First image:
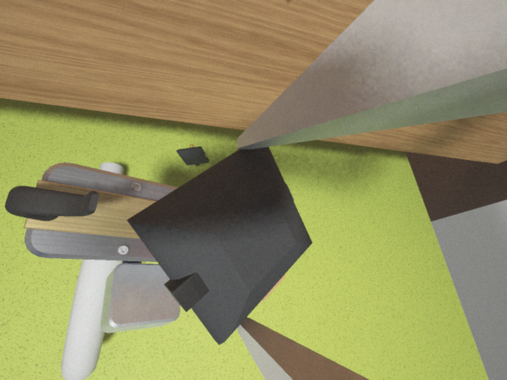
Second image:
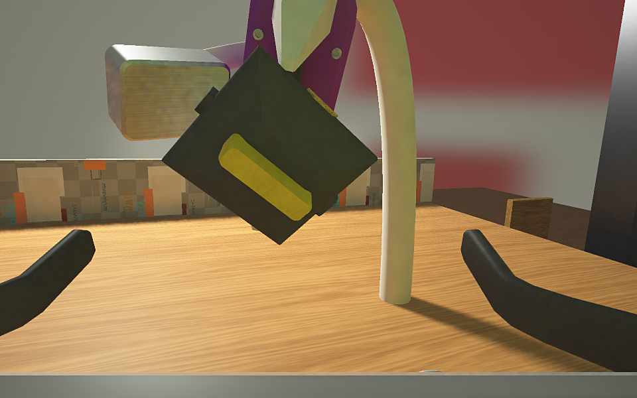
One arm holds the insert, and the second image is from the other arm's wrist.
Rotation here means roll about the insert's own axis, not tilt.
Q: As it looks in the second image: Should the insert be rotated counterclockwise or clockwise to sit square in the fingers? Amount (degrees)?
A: counterclockwise, 32°
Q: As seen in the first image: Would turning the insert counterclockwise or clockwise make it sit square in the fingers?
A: clockwise
